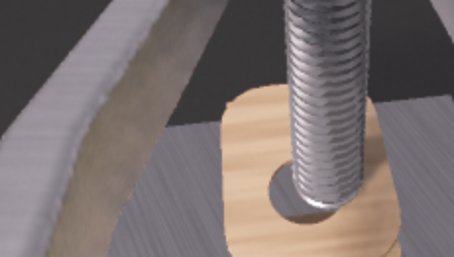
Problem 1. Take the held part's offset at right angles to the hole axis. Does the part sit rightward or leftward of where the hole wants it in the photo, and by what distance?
Rightward, 6 mm
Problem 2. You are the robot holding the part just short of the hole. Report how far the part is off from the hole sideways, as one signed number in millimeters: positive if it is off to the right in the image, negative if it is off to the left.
+6 mm
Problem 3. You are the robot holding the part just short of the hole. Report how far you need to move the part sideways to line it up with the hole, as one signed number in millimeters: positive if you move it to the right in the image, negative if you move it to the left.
-6 mm
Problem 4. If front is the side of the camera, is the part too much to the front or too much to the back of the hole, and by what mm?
Too much to the back, 3 mm.
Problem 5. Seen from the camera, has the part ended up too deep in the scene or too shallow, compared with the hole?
Too deep
